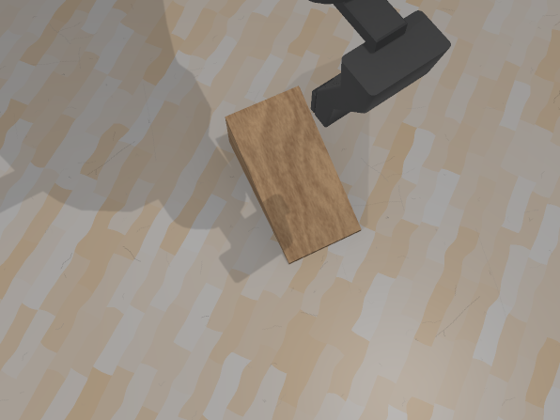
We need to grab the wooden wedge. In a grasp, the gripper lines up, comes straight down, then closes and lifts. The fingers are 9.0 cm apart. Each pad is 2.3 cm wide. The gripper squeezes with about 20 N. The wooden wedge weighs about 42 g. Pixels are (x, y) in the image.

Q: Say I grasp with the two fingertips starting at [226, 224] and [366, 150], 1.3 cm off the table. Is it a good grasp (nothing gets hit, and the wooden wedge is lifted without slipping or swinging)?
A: Yes
